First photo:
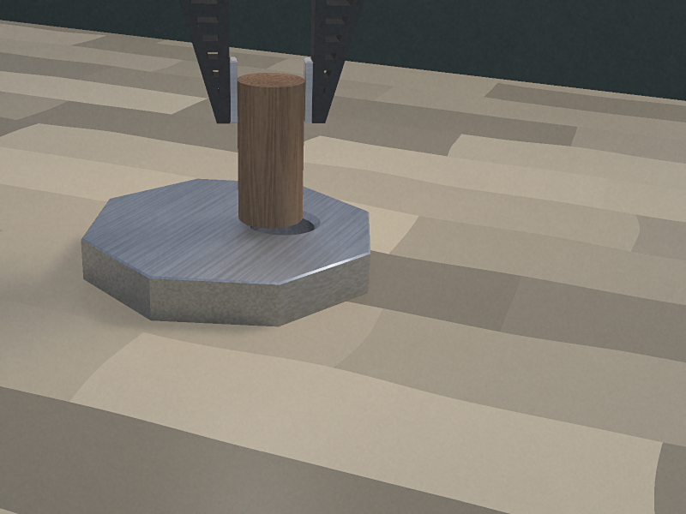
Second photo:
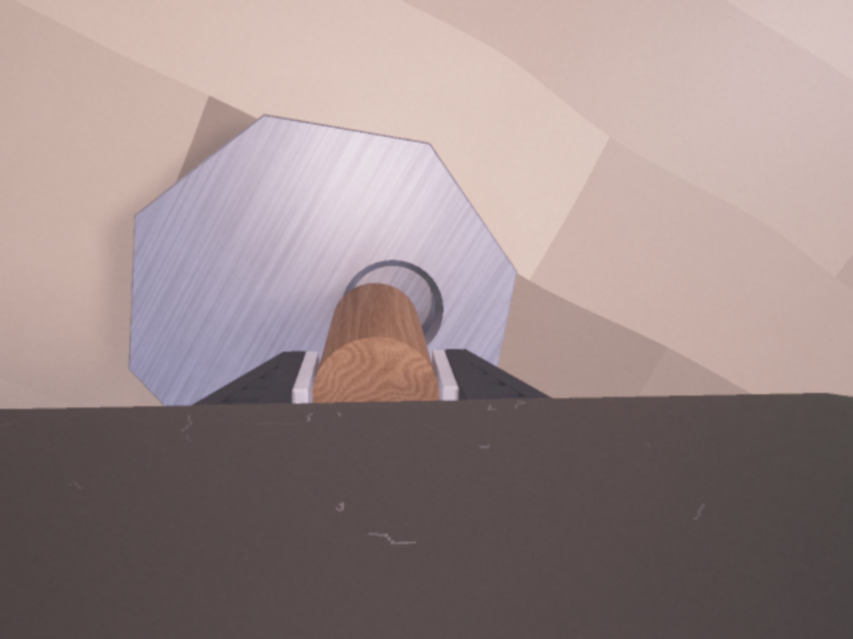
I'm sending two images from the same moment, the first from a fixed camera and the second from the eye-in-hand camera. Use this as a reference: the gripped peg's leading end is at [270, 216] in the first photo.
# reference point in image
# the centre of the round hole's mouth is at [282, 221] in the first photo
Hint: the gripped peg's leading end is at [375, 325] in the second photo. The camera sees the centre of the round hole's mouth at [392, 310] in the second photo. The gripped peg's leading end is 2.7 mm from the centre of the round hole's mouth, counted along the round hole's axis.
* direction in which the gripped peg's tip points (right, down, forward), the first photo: [-0.03, 0.92, 0.39]
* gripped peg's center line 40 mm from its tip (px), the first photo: [271, 98]

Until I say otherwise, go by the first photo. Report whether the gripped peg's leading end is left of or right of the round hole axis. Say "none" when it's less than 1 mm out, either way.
left

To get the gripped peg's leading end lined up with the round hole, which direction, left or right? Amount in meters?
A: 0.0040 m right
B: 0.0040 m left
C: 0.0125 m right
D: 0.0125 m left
A

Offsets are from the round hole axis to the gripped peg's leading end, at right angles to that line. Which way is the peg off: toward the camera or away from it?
Toward the camera, 3.3 mm.

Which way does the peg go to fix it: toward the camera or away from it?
Away from the camera, 3.3 mm.
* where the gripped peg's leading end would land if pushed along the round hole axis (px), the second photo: [375, 322]
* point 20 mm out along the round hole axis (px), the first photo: [283, 164]
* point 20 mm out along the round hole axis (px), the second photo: [396, 333]
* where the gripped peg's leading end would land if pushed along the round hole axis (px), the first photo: [270, 224]

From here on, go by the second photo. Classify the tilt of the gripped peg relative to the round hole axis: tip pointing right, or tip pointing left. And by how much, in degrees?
right, 0.9°
